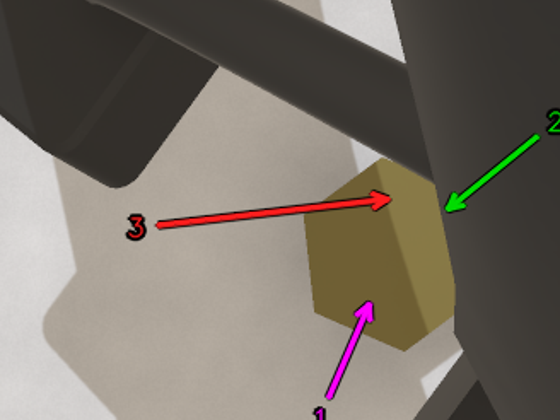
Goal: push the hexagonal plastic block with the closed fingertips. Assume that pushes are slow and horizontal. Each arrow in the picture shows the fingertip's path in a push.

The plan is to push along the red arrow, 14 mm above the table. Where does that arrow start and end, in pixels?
From [159, 225] to [387, 199]

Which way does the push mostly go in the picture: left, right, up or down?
right

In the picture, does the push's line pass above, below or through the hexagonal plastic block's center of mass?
Above it

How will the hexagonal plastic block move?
It slides, and turns clockwise by about 40° (seen from above).
